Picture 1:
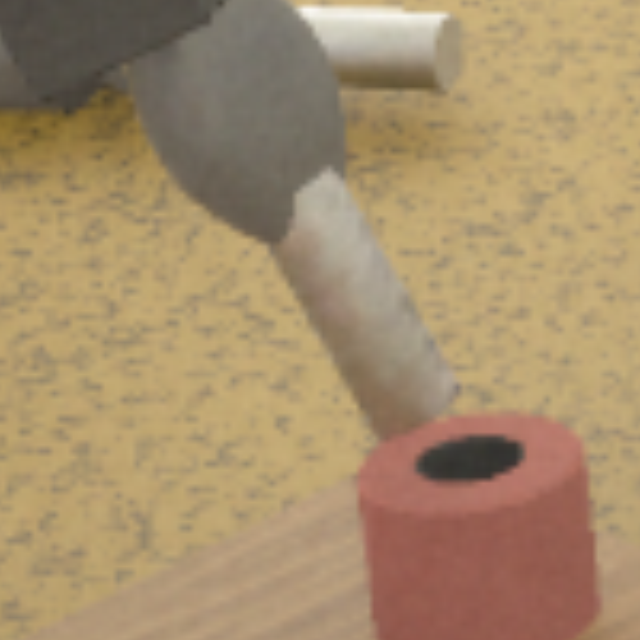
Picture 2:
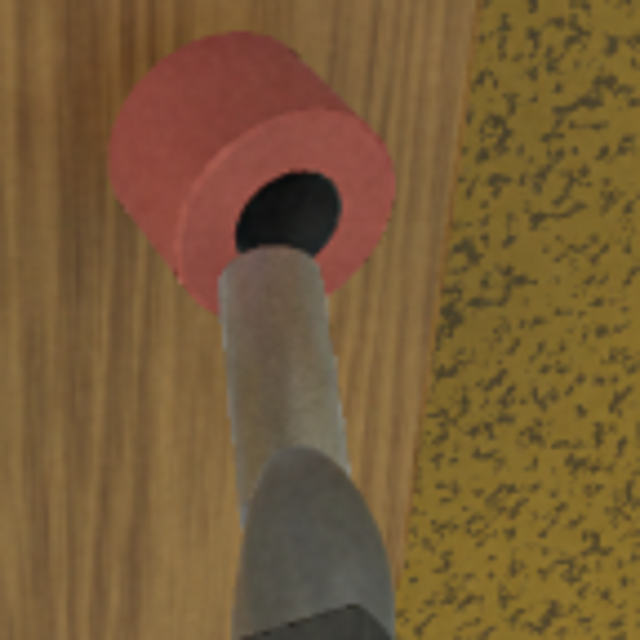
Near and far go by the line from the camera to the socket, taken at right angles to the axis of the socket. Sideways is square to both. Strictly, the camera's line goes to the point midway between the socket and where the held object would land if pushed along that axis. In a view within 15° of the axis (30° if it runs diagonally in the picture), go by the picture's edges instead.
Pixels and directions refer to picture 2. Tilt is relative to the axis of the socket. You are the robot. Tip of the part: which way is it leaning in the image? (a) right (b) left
a

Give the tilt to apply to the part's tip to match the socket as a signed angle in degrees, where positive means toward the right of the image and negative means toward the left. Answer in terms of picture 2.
-23°

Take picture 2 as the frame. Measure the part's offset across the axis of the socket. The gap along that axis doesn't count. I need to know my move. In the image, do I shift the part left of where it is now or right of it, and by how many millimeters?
Right of it, 3.4 mm

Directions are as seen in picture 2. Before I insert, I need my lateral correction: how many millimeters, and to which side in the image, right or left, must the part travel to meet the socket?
3.4 mm, right

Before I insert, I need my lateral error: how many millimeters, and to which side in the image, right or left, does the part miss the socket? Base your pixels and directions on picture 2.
3.4 mm, left
